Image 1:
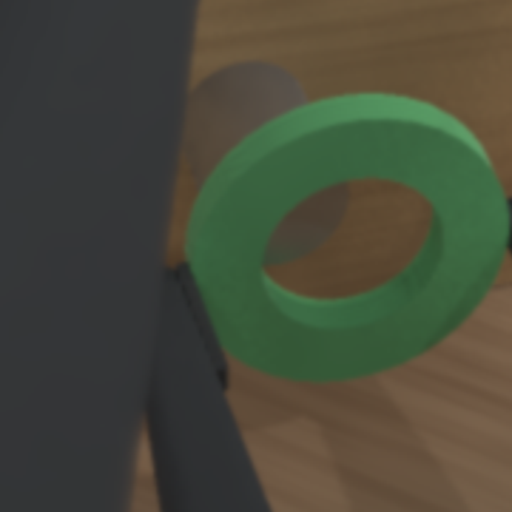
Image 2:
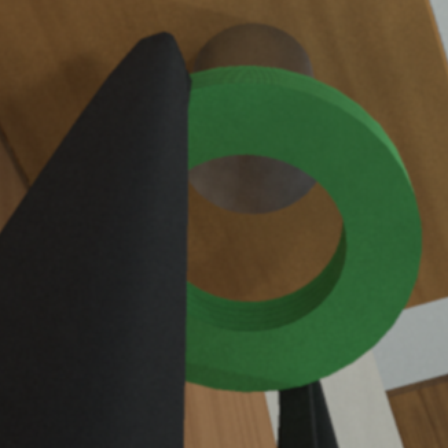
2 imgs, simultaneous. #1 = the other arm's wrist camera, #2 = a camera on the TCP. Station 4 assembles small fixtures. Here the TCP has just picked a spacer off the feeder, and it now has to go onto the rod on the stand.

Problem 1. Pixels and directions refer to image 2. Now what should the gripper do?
Swing the spacer's back end 4.1° to the far side, pivoting on its leading end. Move the spacer 1.1 cm to the near side. Then guide it straight on.
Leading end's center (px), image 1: (344, 227)
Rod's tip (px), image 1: (281, 207)
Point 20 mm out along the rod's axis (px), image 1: (315, 285)
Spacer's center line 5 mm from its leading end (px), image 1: (350, 246)
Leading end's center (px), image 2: (247, 219)
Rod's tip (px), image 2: (253, 151)
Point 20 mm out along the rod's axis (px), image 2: (253, 229)
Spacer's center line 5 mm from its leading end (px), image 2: (246, 237)
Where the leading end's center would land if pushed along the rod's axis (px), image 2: (247, 211)
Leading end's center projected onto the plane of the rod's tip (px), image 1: (340, 219)
